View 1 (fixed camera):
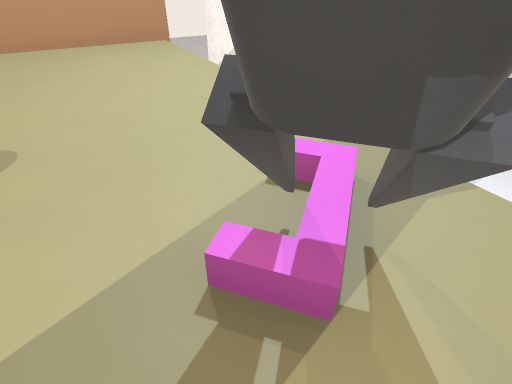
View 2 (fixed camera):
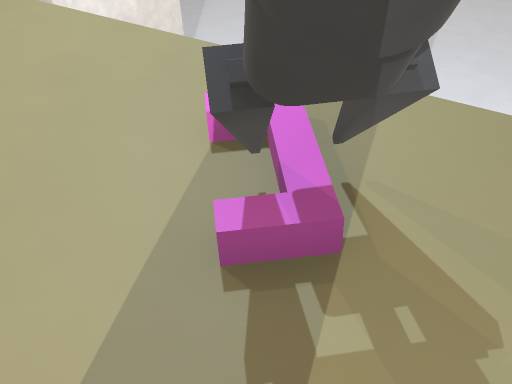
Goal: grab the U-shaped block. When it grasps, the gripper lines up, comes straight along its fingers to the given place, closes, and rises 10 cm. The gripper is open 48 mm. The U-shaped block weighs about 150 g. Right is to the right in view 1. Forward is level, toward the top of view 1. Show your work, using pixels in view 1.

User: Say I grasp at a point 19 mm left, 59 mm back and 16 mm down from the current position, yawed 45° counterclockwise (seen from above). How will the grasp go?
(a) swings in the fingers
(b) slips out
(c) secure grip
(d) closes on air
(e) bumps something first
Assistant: Open fingertips: (273, 303) and (345, 268)
Their height above the table: 9 mm
Way in: clear.
The fingers overlap it by 23 mm from their tips.
They meet a corner or a slope.
That's too steep for friction to hold.
Answer: b
